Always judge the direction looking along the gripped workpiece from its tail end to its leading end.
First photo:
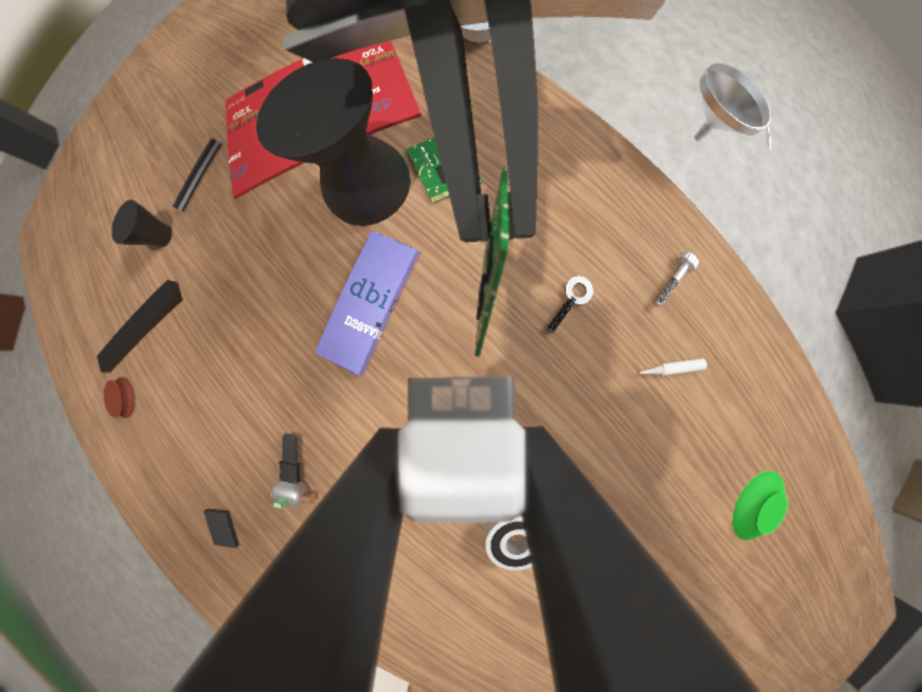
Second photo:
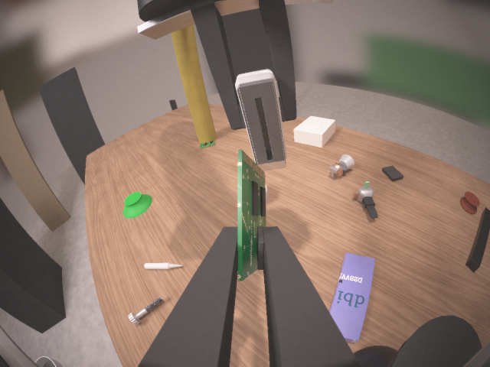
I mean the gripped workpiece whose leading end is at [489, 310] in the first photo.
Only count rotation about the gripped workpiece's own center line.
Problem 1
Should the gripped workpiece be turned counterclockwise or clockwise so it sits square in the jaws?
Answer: Clockwise
